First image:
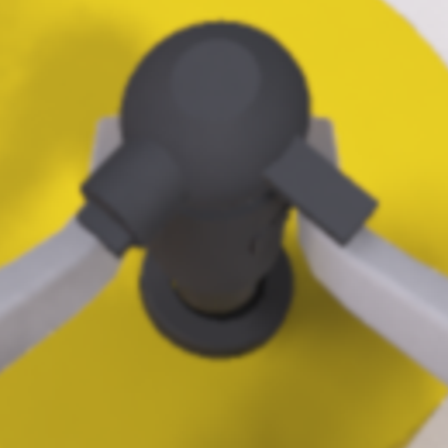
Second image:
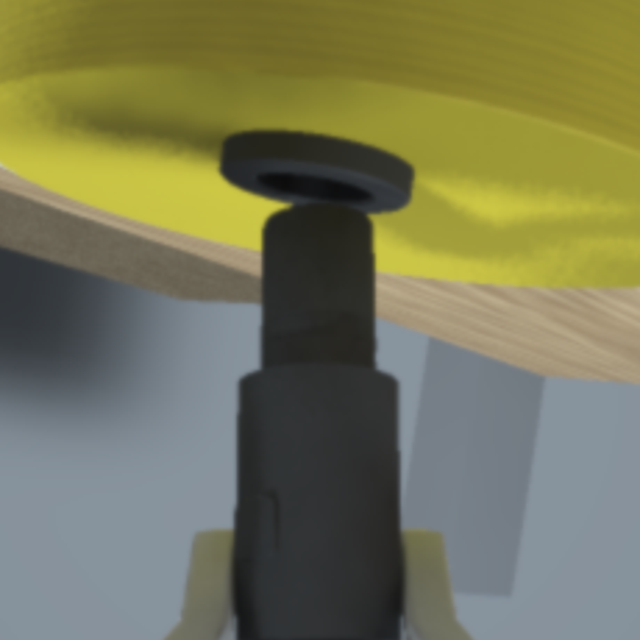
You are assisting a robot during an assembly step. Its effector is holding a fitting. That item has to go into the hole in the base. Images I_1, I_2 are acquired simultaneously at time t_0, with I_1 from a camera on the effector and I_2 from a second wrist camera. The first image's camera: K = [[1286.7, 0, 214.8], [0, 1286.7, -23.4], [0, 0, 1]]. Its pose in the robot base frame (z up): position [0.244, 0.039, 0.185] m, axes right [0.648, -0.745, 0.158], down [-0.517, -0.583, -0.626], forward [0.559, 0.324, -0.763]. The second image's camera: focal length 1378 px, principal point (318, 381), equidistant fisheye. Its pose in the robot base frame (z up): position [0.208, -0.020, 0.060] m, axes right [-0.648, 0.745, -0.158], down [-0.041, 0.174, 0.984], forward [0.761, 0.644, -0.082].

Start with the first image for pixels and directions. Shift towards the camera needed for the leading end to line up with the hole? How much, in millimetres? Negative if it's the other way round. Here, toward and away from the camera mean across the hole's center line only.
-1.4

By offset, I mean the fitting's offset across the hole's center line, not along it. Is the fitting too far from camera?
No

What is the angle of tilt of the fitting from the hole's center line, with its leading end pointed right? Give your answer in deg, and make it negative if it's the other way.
5

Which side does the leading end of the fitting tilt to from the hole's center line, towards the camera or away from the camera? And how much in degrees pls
Away, 13°

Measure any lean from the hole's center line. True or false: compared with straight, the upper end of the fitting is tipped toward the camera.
True
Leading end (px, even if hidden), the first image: (215, 268)
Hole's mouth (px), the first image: (219, 274)
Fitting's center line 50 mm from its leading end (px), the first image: (215, 119)
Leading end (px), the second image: (318, 223)
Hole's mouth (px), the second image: (313, 189)
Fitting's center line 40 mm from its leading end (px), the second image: (318, 602)
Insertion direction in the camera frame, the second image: [0.16, -0.98, 0.08]
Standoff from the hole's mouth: 3.8 mm
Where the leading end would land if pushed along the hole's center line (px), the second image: (324, 189)
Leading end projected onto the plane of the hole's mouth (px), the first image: (210, 281)
